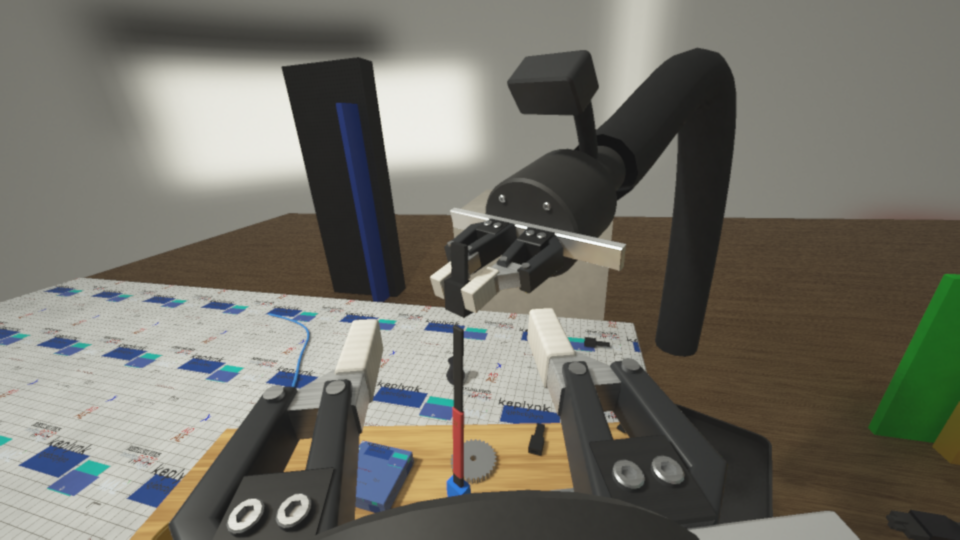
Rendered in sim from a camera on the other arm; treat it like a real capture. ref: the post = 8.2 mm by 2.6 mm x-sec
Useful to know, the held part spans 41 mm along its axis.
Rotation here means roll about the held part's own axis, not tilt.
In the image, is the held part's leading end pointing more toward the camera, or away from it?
Away
